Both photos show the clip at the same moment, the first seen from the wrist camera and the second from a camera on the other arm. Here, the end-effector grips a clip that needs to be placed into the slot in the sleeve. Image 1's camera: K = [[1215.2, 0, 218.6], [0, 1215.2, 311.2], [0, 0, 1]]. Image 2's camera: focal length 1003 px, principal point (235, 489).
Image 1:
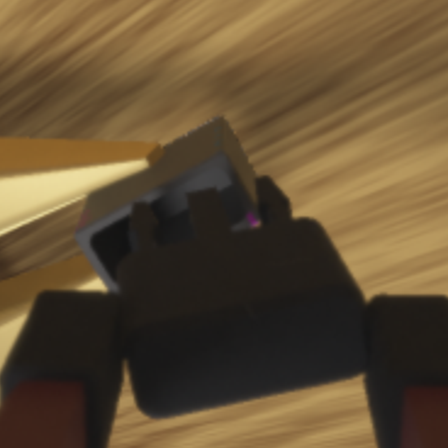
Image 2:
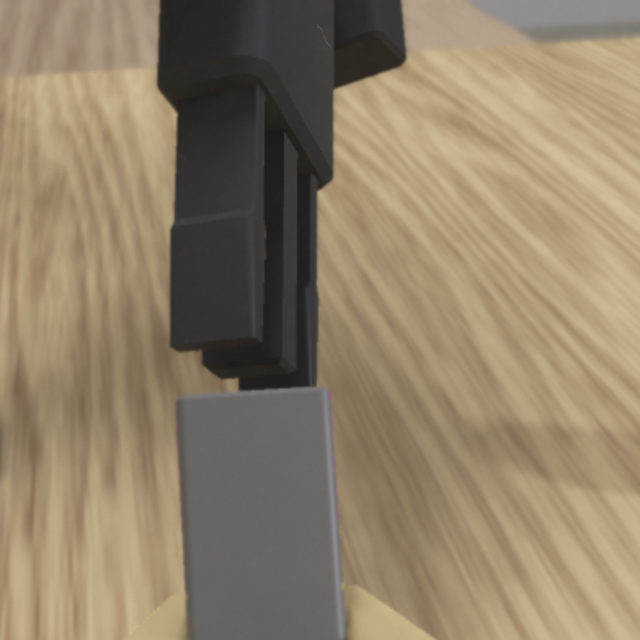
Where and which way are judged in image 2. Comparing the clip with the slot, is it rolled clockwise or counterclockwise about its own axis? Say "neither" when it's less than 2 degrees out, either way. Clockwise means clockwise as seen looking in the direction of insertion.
clockwise

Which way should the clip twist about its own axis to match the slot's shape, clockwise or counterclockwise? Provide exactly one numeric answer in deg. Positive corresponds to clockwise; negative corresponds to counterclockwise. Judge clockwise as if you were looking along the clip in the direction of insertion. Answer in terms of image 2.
-19

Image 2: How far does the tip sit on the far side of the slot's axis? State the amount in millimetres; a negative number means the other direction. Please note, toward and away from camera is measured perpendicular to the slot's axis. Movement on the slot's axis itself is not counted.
6.3

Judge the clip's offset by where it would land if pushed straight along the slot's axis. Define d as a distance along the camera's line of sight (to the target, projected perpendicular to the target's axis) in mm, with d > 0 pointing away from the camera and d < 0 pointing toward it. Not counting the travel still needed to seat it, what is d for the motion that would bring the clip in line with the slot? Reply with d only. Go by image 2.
-6.3

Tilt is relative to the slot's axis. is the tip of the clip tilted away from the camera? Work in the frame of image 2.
no

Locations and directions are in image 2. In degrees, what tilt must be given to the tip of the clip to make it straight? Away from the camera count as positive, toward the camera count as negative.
+4°

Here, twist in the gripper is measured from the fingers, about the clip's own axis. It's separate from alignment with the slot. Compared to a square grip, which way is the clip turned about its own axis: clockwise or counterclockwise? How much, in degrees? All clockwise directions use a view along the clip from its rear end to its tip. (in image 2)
counterclockwise, 11 degrees
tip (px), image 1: (205, 215)
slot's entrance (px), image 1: (167, 227)
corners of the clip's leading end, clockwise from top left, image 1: (131, 203), (269, 174), (278, 228), (143, 256)
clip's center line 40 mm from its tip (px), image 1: (243, 331)
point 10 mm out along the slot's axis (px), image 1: (165, 249)
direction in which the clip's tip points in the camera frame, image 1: [-0.11, -0.38, 0.92]
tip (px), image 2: (249, 372)
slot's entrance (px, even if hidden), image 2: (253, 417)
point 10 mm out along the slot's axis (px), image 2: (247, 303)
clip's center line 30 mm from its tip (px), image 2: (253, 75)
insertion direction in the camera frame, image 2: [0.06, 0.99, -0.10]
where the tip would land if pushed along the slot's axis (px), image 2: (252, 429)
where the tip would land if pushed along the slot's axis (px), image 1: (205, 205)

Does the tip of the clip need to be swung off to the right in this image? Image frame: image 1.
Yes.

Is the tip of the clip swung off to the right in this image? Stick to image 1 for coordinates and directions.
No.
